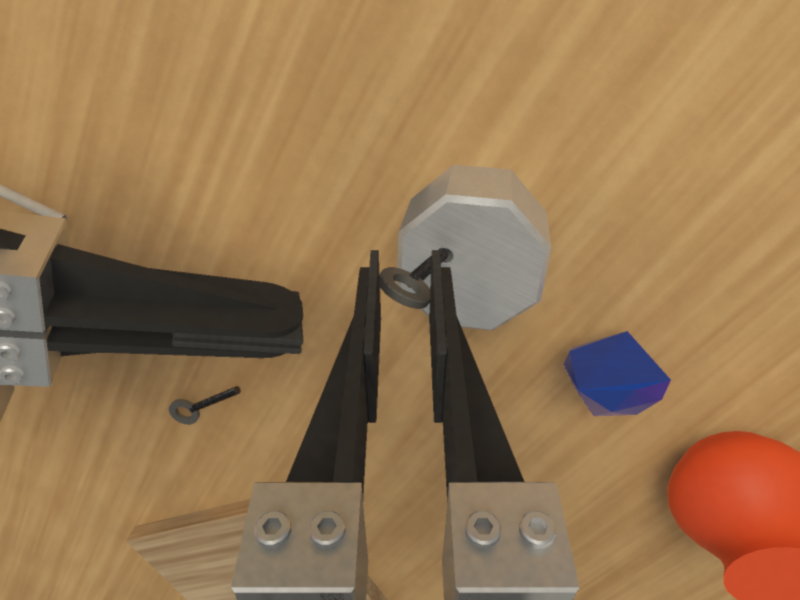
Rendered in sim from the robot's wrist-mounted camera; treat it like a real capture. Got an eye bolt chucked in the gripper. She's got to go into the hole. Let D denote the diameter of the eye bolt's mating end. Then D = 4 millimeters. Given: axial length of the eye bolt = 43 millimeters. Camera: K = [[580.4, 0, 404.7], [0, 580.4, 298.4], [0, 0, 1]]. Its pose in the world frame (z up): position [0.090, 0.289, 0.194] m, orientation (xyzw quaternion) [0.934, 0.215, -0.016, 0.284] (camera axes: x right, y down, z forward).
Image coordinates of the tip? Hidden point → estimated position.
(442, 253)
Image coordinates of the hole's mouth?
(444, 256)
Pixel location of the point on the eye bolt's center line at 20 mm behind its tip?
(423, 271)
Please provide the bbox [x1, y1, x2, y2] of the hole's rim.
[436, 248, 453, 263]
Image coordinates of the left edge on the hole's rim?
(437, 254)
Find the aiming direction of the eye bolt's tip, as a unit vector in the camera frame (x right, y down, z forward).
[0.33, -0.32, 0.89]
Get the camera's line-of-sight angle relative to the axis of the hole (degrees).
28
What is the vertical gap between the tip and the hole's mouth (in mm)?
3
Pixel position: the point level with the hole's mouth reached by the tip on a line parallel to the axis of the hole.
(443, 249)
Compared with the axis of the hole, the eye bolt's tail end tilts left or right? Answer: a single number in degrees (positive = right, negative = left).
-13
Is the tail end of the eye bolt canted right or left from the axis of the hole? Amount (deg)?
13° left
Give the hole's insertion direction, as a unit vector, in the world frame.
[0.00, 0.00, -1.00]
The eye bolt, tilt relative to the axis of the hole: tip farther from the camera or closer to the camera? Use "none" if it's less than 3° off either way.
farther
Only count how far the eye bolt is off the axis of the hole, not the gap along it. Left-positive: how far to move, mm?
-1 mm
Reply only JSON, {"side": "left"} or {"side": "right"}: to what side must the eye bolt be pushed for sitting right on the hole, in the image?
{"side": "right"}
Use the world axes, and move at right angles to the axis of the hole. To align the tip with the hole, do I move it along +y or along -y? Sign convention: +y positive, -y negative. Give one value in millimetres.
-2
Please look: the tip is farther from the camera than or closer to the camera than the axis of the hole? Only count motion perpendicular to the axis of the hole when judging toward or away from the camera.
closer
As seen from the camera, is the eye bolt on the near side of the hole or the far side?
near
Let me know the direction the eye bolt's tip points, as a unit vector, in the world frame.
[0.26, -0.11, -0.96]
